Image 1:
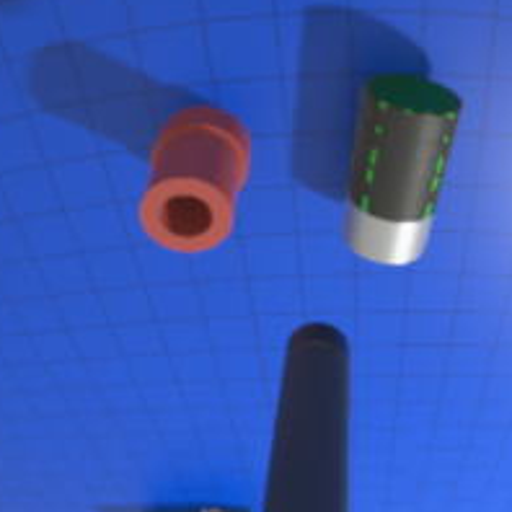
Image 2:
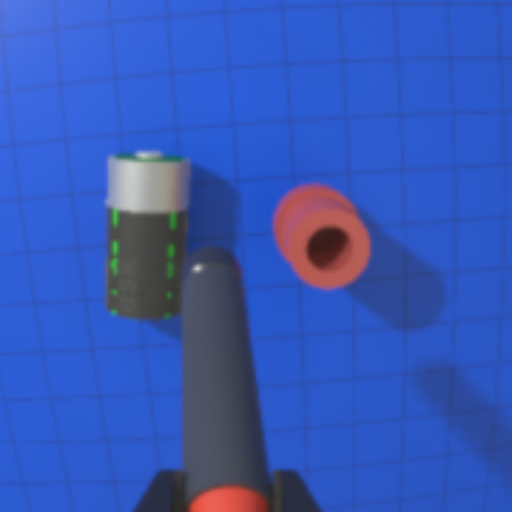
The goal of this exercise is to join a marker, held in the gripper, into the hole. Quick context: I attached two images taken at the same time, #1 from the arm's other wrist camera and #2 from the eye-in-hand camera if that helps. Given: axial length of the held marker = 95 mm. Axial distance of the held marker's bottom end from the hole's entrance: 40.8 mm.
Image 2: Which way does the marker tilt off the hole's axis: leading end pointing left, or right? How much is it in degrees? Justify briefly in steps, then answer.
Leading end at [211, 269]
50 mm back along its center line: [222, 421]
If it were straight, that would be at [206, 352]
The difference has a component of 15.3 px right
At about 6.14 px/mm, that's 15.3 / 6.14 = 2.5 mm
Its tail end leans asin(2.5 / 50) = 3° that way, so its leading end points left
So: Left, 3°
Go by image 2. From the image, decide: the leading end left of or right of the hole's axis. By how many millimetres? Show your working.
Leading end at [211, 269], hole at [329, 249]
Gap along the axis ≈ 40.8 mm
Pushed straight in, it lands at [214, 232]
Its miss has a component of 115.8 px left
Scale that way ≈ 3.47 px/mm
Offset = 115.8 / 3.47 = 33.4 mm
So: Left, 33.4 mm
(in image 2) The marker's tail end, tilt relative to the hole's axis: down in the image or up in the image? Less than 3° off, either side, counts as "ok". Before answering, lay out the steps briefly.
Leading end at [211, 269]
50 mm back along its center line: [222, 421]
If it were straight, that would be at [206, 352]
The difference has a component of 73.8 px down in the image
At about 5.53 px/mm, that's 73.8 / 5.53 = 13.3 mm
Its tail end leans asin(13.3 / 50) = 15° that way, so its leading end points up in the image
So: Down
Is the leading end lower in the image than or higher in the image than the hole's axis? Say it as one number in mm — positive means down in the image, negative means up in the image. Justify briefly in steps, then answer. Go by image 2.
Leading end at [211, 269], hole at [329, 249]
Gap along the axis ≈ 40.8 mm
Pushed straight in, it lands at [214, 232]
Its miss has a component of 16.3 px up in the image
Scale that way ≈ 3.4 px/mm
Offset = 16.3 / 3.4 = 4.8 mm
So: -4.8
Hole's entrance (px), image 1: [185, 216]
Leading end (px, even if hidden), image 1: [318, 347]
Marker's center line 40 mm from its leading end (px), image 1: [307, 479]
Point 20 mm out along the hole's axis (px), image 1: [173, 266]
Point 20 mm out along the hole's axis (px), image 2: [341, 266]
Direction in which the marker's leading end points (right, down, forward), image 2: [-0.05, -0.49, 0.87]
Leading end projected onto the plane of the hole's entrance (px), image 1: [317, 230]
